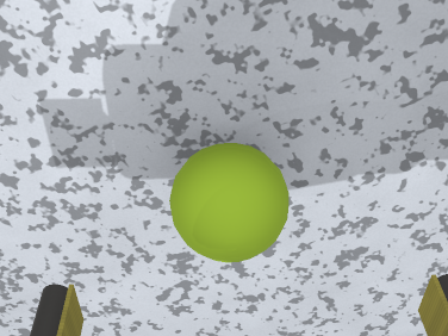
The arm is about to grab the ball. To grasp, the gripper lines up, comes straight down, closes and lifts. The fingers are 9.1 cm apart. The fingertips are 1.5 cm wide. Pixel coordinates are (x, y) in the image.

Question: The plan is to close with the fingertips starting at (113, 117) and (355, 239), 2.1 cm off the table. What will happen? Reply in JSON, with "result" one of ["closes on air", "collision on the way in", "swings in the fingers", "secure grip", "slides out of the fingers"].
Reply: {"result": "secure grip"}
